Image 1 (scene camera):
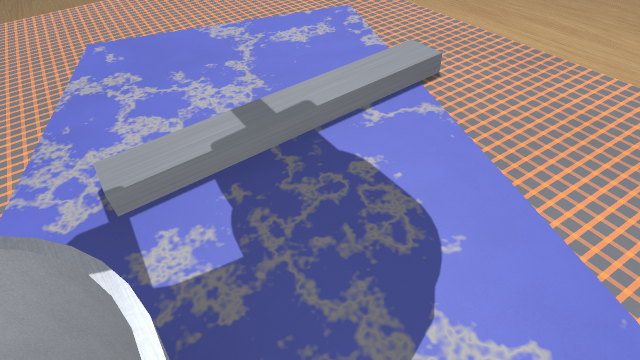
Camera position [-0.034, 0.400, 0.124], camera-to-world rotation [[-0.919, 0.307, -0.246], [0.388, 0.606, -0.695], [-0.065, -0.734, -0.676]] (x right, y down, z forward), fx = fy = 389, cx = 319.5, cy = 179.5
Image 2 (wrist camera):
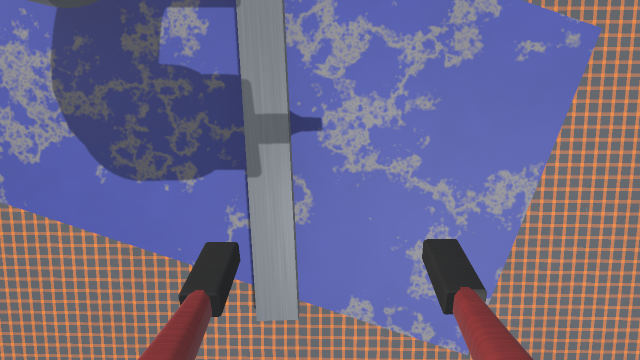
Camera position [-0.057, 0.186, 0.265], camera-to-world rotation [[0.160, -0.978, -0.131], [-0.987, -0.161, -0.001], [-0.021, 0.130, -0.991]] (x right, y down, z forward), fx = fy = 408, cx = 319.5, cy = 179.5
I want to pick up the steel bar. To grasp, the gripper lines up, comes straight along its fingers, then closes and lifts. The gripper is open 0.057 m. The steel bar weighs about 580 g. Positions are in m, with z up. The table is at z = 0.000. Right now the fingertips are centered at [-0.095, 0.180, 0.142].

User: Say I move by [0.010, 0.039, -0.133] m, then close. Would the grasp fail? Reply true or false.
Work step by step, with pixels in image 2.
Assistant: Open fingertips: [226, 163] and [316, 161]
Their height above the table: 0.008 m
Way in: clear.
The fingers overlap it by 0.006 m from their tips.
Width at the pads: 0.027 m
Once gripped, the pads press on it head-on.
Weight: about 580 g
Center of mass: [270, 164]
The pads can hold that.
Answer: false

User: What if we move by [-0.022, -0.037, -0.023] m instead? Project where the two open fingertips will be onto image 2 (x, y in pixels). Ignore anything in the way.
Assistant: [341, 305] and [494, 303]

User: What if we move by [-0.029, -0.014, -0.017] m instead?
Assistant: [277, 319] and [434, 317]

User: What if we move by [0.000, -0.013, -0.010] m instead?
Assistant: [285, 249] and [454, 247]

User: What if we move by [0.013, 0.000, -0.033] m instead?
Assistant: [262, 194] and [409, 192]

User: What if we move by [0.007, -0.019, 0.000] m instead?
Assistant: [302, 241] and [486, 239]

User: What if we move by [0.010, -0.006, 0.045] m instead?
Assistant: [227, 274] and [511, 271]

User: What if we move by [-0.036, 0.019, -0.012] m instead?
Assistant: [181, 330] and [341, 328]
